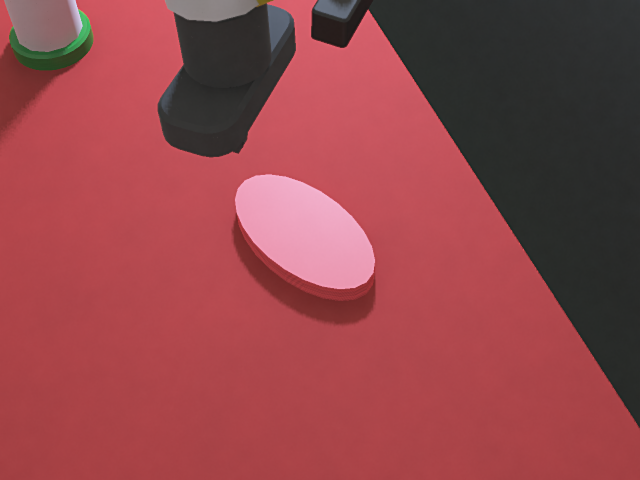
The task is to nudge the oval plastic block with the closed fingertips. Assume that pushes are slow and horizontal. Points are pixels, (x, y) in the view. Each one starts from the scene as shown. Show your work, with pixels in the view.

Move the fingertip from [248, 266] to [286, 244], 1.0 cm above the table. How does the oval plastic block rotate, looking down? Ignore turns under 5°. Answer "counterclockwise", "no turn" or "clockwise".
Center of mass: [303, 235]
The line of the push goes through the center of mass.
That leaves almost no lever to turn it.
Answer: no turn

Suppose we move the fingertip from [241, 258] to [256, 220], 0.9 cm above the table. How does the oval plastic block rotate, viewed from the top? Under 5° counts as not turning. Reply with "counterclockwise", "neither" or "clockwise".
Center of mass: [303, 235]
Looking along the push, its line passes 4.8 cm left of the center of mass.
Pushing on the left turns it clockwise.
Answer: clockwise

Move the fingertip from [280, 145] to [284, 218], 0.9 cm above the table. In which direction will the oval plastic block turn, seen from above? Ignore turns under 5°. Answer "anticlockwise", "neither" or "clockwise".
Center of mass: [303, 235]
Looking along the push, its line passes 1.7 cm right of the center of mass.
Pushing on the right turns it counterclockwise.
Answer: anticlockwise

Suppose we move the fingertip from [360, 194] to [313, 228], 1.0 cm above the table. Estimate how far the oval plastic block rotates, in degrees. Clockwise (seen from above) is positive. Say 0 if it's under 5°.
Center of mass: [303, 235]
The line of the push goes through the center of mass.
That leaves almost no lever to turn it.
Answer: 0

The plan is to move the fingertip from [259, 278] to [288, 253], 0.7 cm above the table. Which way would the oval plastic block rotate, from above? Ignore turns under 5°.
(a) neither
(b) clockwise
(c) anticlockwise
Center of mass: [303, 235]
Looking along the push, its line passes 0.2 cm right of the center of mass.
That leaves almost no lever to turn it.
Answer: a
